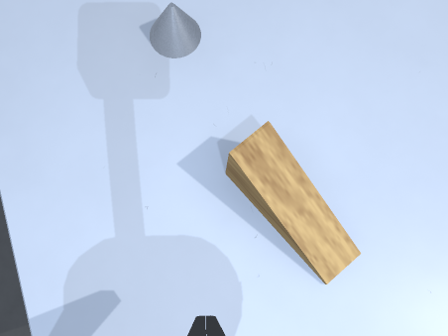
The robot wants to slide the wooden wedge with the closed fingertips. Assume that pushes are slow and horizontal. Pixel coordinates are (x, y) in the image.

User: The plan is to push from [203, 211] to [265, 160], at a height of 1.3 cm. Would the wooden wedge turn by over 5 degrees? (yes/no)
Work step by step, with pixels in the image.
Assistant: In the image, it goes mostly right.
The center of mass is at [280, 192].
The push's line passes above the center of mass.
Pushing right, above the center of mass, turns it clockwise.
Answer: yes
